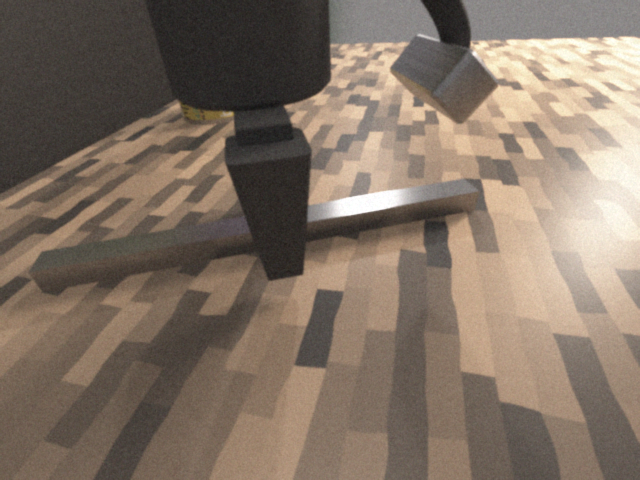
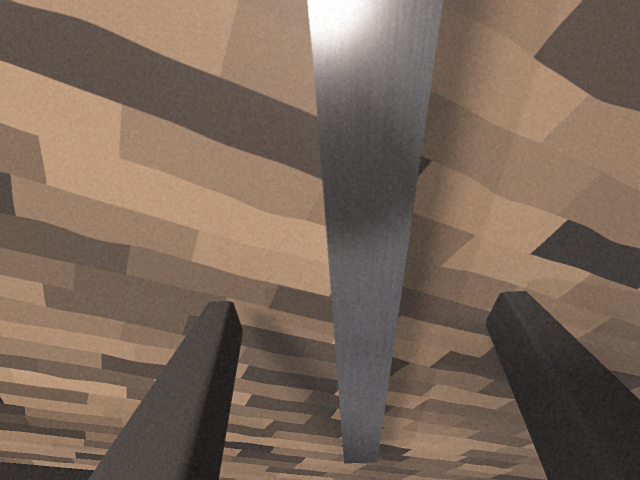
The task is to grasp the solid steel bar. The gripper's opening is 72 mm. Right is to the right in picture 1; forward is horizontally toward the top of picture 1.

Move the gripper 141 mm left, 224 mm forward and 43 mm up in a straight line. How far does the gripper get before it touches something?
About 30 mm
